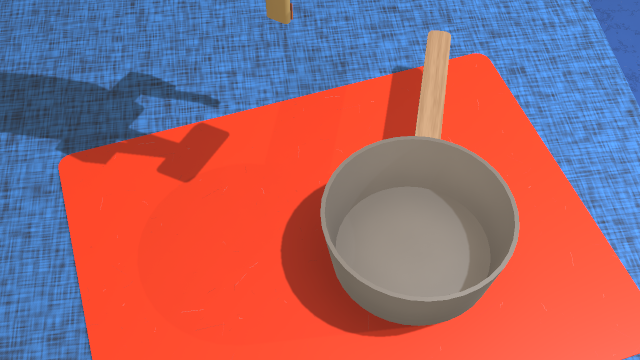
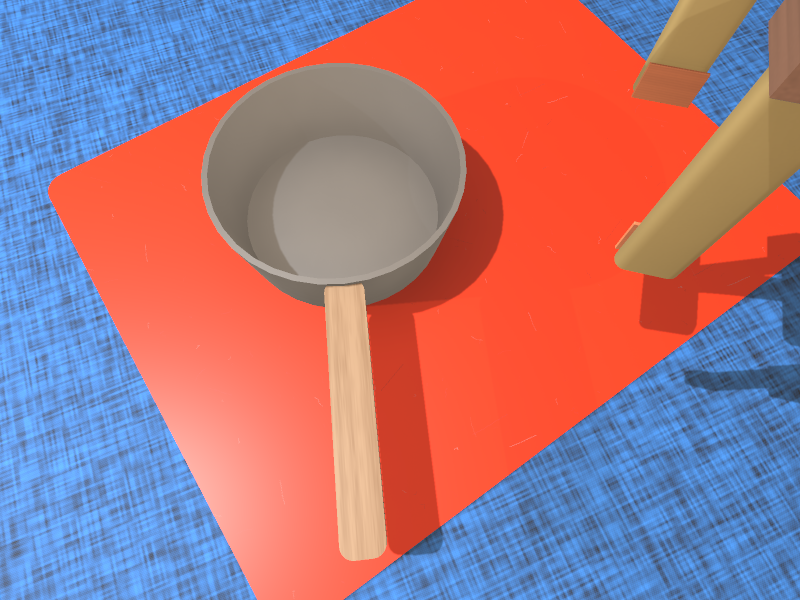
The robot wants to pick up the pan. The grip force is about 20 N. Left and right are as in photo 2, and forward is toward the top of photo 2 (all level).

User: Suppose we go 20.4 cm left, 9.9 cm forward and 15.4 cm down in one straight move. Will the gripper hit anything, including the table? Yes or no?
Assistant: Yes
